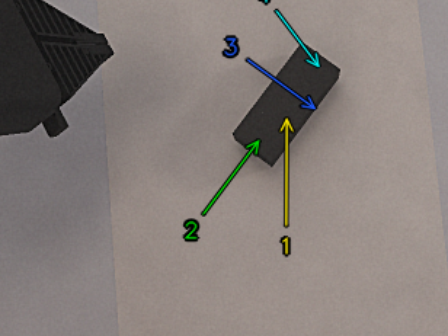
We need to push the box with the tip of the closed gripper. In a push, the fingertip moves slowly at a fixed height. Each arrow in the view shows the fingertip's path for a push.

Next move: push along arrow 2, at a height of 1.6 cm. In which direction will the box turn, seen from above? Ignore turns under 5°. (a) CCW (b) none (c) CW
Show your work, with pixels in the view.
The push goes from (203, 214) to (258, 141).
In the view, it goes mostly up.
The center of mass is at (286, 105).
The push's line passes through the center of mass.
Pushing up, through the center of mass, slides it with almost no turn.
Answer: b
